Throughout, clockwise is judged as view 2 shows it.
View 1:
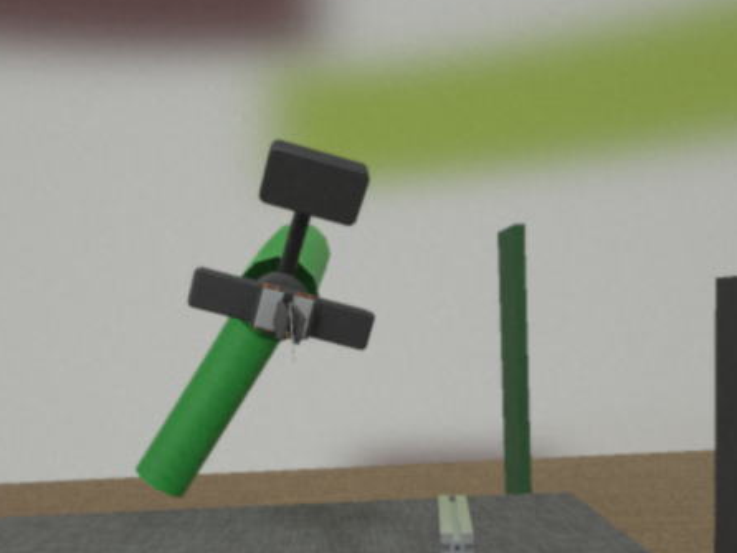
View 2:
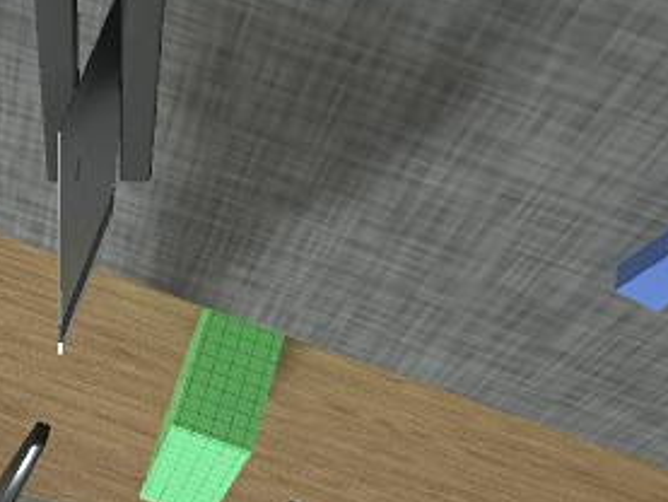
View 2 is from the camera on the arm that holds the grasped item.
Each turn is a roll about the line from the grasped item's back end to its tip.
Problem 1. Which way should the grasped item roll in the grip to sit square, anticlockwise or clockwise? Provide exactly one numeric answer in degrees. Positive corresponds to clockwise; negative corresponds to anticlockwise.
-19
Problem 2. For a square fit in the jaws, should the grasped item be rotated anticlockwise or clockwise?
Anticlockwise
